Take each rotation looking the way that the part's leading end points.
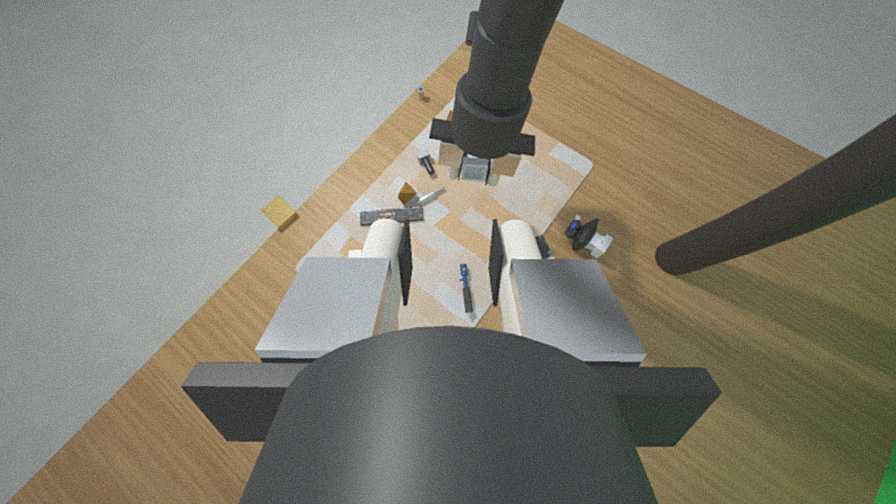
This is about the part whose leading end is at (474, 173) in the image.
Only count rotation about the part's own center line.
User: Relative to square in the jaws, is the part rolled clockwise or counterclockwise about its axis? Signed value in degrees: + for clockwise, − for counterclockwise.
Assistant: +6
